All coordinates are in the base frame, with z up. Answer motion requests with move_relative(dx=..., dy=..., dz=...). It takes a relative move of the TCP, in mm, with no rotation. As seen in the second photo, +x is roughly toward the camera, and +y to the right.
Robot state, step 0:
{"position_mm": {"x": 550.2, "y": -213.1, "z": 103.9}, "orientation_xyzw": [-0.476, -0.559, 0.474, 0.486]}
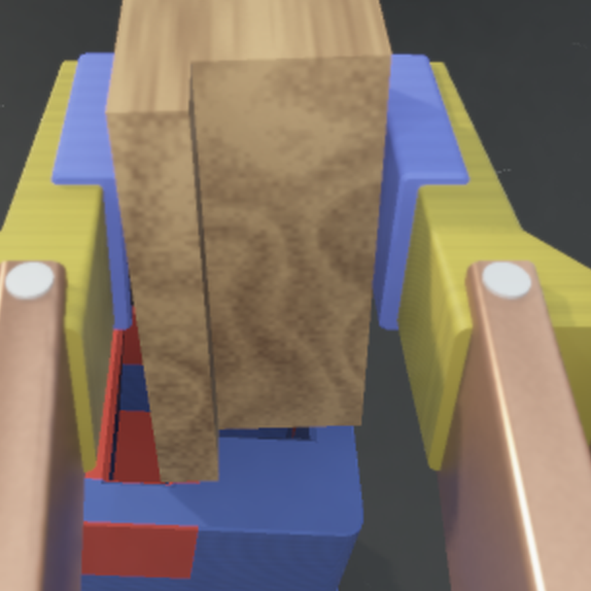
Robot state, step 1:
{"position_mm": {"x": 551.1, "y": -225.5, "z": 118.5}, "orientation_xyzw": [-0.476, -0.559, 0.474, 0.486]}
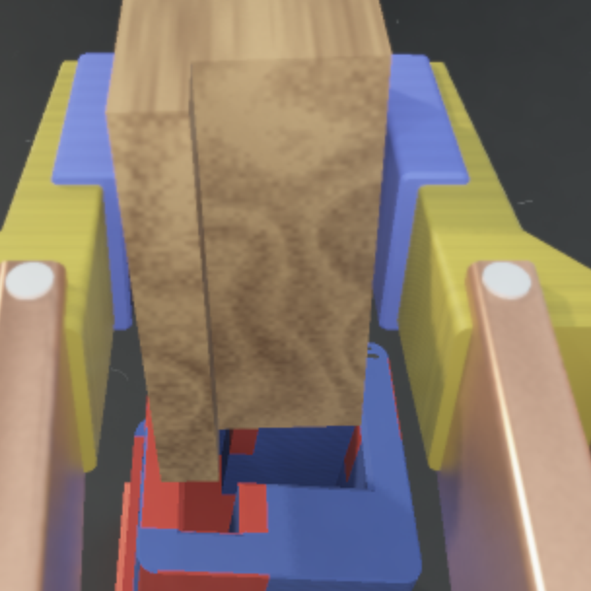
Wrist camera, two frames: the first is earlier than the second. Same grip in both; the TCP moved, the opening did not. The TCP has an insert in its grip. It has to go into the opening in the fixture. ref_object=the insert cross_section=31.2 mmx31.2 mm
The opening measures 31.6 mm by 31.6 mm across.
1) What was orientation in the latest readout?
[-0.476, -0.559, 0.474, 0.486]
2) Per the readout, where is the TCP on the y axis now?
-225.5
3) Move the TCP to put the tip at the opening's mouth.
move_relative(dx=-1.5, dy=4.8, dz=-17.3)
